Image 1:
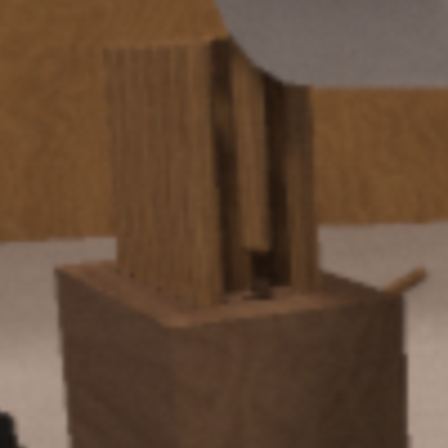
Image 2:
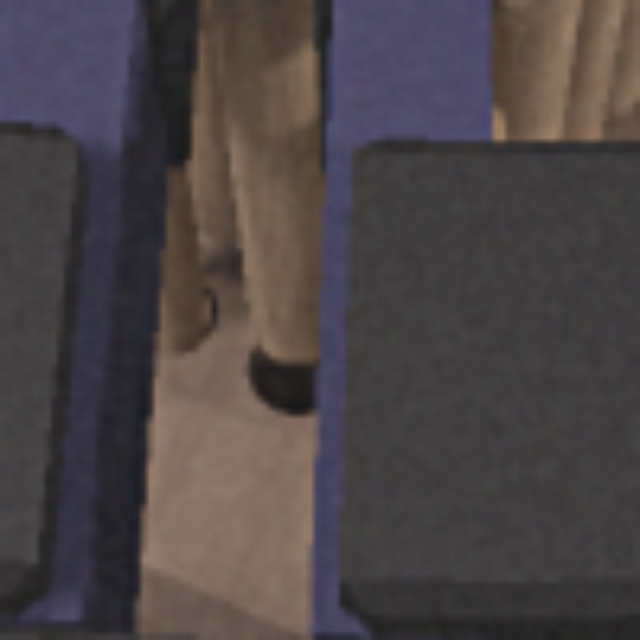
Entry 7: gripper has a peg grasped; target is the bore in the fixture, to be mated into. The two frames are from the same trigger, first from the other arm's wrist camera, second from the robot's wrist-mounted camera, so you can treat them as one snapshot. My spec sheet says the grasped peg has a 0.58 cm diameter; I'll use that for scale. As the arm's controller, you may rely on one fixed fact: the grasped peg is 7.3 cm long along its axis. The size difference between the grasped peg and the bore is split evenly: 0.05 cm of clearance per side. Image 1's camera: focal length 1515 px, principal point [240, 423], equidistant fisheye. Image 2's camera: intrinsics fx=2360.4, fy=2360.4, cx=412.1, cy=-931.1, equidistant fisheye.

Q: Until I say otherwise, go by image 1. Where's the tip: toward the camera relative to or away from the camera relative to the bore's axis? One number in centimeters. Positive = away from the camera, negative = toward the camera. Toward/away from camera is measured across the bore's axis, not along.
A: 0.0
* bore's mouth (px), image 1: [258, 297]
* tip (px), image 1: [256, 251]
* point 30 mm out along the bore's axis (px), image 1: [249, 138]
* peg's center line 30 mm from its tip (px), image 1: [247, 91]
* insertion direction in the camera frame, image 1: [0.06, 0.96, 0.26]
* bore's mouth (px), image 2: [297, 370]
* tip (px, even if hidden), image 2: [297, 326]
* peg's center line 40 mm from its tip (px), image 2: [274, 52]
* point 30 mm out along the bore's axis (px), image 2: [282, 199]
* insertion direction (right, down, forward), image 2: [-0.01, 0.78, 0.63]
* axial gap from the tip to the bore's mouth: 0.9 cm
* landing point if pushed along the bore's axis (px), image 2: [300, 369]
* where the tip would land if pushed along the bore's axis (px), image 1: [258, 296]
